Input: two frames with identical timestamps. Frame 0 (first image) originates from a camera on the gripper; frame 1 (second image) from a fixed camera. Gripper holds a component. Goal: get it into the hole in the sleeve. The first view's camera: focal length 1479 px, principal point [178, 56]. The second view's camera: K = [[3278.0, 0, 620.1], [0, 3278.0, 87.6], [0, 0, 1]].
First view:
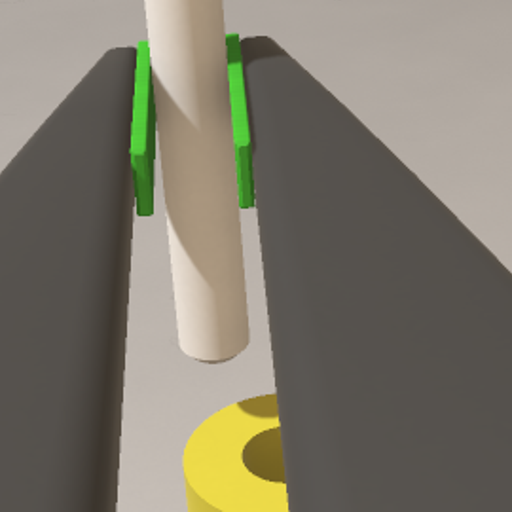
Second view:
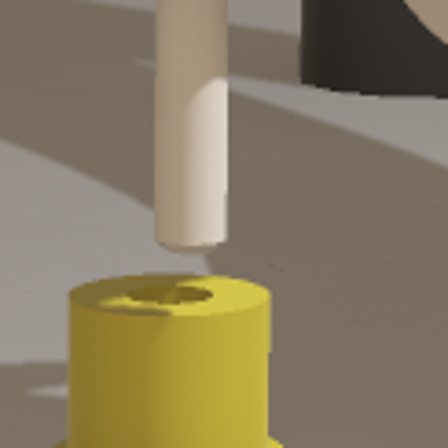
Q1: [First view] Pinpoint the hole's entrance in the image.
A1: [287, 453]

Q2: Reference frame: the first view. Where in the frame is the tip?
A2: [215, 350]

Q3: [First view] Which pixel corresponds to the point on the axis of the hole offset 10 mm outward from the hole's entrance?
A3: [281, 368]

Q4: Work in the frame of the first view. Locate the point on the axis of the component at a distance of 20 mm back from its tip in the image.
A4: [199, 178]

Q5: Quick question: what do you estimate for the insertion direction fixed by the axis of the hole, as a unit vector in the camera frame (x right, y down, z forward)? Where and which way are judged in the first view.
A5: [0.09, 0.93, 0.36]

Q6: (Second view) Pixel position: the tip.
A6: [190, 249]

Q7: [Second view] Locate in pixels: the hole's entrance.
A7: [169, 294]

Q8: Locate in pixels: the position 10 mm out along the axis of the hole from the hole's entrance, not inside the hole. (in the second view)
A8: [169, 201]

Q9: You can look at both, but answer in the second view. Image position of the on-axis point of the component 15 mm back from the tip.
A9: [191, 105]

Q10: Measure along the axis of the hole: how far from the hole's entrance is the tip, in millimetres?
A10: 7.0 mm

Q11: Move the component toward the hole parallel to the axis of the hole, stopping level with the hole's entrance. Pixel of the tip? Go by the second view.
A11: [189, 317]

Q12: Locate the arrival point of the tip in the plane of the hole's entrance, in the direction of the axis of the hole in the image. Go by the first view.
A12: [220, 407]

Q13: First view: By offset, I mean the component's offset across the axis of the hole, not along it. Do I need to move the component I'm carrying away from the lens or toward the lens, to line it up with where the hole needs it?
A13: I need to move it toward the lens.
